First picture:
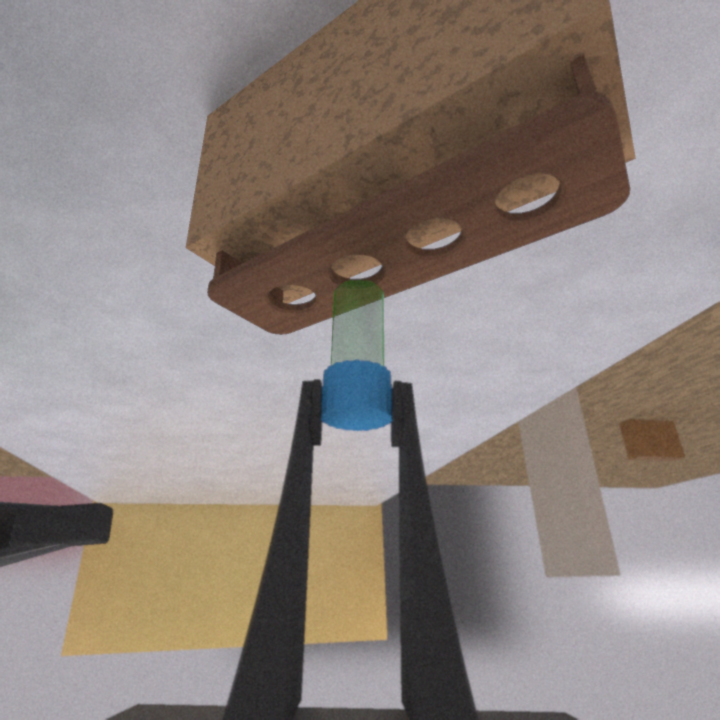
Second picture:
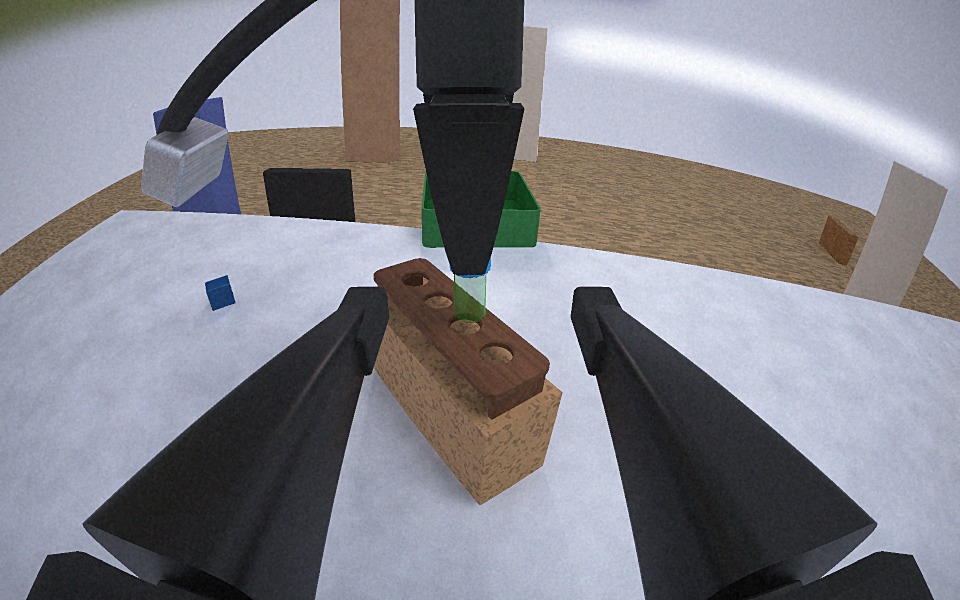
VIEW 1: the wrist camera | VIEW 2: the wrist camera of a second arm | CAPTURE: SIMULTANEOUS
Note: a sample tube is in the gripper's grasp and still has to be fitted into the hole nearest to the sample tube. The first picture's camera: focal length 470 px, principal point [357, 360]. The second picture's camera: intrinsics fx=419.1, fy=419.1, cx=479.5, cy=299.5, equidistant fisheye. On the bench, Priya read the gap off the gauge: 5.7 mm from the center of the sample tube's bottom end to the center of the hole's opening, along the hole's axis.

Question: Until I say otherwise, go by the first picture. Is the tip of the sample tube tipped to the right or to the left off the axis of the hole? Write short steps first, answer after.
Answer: Tip at [358, 292]
30 mm back along its center line: [357, 380]
If it were straight, that would be at [361, 381]
The difference has a component of 4.1 px to the left
At about 3.52 px/mm, that's 4.1 / 3.52 = 1.2 mm
Its rear end leans asin(1.2 / 30) = 2° that way, so its tip points to the right
Final answer: right
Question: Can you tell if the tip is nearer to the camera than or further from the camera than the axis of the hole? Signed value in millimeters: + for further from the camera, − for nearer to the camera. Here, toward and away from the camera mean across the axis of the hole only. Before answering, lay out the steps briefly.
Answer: The first picture: tip at [358, 292], hole at [356, 272]
The second picture: tip at [470, 314], hole at [465, 323]
Let g be the gap along the axis, d the offset away from the first picture's camera, and s the offset to the right in the first picture
s ≈ 0.5 mm
In the first picture it looks 6.1 mm out along the axis: 0.81 g + 0.59 d = 6.1
In the second picture it looks 2.6 mm across the axis (right is positive): 1.0 d - 0.04 s = 2.6
Solving: g = 5.6 mm, d = 2.6 mm
Final answer: 2.6
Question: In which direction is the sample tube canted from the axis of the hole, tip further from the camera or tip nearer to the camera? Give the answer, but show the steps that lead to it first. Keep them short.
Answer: If it were straight, the sample tube would be seen about 57° from end-on
It's seen about 55° from end-on
Its rear end leans 57 - 55 = 2° nearer to the camera, so its tip points further from the camera
Final answer: further
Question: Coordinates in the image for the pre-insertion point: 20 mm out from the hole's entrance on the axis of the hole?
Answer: [358, 329]
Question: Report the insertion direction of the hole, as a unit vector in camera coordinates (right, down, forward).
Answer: [-0.02, -0.90, 0.43]
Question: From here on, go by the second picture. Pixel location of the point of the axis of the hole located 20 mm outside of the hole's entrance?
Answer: [465, 291]
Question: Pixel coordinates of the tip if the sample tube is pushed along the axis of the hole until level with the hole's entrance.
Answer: [469, 322]
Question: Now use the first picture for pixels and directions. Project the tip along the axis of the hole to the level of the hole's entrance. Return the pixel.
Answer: [358, 277]
